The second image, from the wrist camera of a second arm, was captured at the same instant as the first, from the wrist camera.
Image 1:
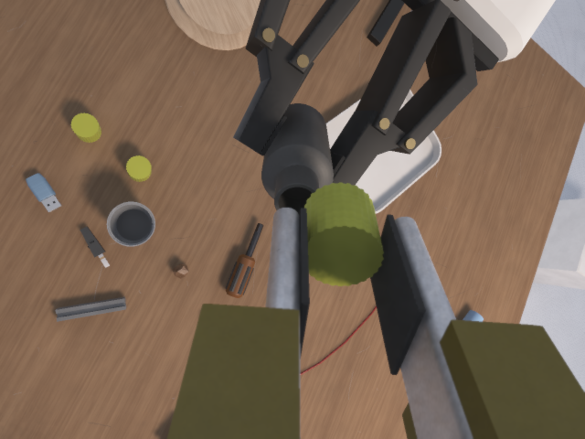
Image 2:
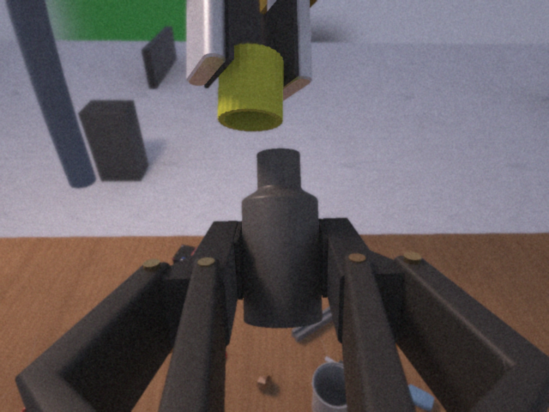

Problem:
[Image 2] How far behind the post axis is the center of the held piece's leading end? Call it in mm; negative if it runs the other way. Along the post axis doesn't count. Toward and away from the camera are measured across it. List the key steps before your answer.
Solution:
Image 2: leading end at (250, 121), post at (278, 153)
Image 1: leading end at (338, 212), post at (297, 203)
Let g be the gap along the axis, d the offset away from image 2's camera, and s the offset to the right in image 2
s ≈ -9.7 mm
In image 2 it looks 11.3 mm out along the axis: 0.97 g - 0.24 d - 0.01 s = 11.3
In image 1 it looks 2.9 mm out along the axis: 0.56 g + 0.69 d - 0.46 s = 2.9
Solving: g = 9.2 mm, d = -9.7 mm
So: -9.7
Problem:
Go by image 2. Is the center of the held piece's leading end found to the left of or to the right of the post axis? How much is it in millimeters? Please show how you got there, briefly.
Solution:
Leading end at (250, 121), post at (278, 153)
Gap along the axis ≈ 9.2 mm
Pushed straight on, it lands at (250, 147)
Its miss has a component of 27.2 px to the left
Scale that way ≈ 2.8 px/mm
Offset = 27.2 / 2.8 = 9.7 mm
So: left, 9.7 mm
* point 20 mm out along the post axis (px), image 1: (297, 240)
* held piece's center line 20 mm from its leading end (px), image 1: (342, 253)
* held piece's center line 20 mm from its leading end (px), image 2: (251, 66)
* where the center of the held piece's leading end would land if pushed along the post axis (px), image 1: (336, 196)
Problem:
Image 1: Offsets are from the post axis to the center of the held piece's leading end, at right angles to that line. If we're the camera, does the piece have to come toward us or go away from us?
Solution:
away from us
